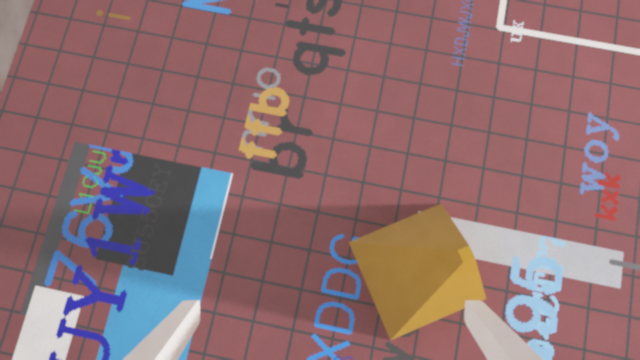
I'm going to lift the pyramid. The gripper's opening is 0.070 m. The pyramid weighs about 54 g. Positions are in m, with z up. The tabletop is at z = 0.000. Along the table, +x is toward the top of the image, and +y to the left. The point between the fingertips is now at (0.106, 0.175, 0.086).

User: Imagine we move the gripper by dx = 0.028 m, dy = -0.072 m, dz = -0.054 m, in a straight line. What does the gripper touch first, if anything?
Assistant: The pyramid

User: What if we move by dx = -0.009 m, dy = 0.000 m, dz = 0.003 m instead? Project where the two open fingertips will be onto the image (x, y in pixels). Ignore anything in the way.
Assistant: (195, 348) and (469, 348)

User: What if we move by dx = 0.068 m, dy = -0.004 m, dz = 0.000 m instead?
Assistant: (225, 71) and (465, 68)

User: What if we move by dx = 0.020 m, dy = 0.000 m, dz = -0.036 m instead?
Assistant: (228, 246) and (435, 245)

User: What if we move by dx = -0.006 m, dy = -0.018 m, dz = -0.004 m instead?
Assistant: (269, 333) and (531, 333)

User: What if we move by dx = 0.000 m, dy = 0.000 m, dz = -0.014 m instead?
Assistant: (211, 308) and (452, 309)

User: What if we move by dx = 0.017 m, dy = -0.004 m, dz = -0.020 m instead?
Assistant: (229, 250) and (457, 249)
